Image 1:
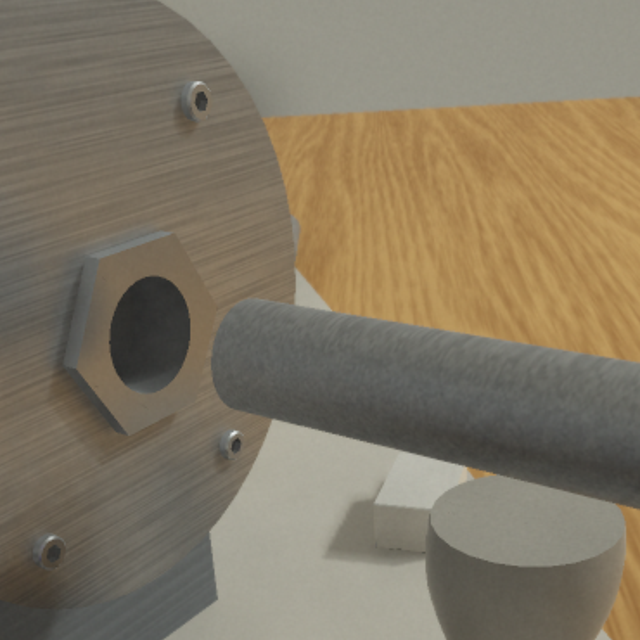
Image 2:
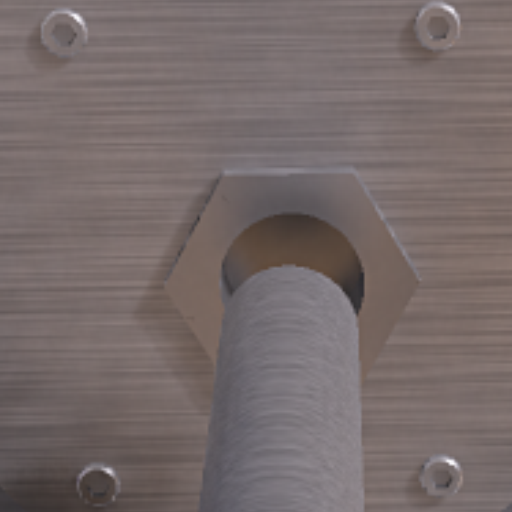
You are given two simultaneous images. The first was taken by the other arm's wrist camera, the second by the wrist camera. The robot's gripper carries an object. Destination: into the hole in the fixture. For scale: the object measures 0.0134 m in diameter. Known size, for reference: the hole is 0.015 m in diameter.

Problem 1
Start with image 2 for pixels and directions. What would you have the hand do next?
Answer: It's lined up and straight, so slide it straight in.

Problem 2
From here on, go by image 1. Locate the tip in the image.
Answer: x=247, y=355

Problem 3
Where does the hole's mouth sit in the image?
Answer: x=151, y=336

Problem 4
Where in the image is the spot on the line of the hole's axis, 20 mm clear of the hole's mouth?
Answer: x=273, y=361

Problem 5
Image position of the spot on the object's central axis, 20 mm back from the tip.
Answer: x=387, y=384

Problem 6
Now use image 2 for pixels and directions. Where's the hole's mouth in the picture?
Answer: x=292, y=284

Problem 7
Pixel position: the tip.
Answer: x=289, y=333

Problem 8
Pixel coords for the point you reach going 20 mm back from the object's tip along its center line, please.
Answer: x=286, y=402

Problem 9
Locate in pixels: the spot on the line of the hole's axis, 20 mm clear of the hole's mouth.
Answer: x=289, y=347

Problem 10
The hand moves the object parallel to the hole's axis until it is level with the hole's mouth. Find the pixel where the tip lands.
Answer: x=291, y=283

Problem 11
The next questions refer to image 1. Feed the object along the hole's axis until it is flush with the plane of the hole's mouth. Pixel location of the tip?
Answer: x=151, y=335
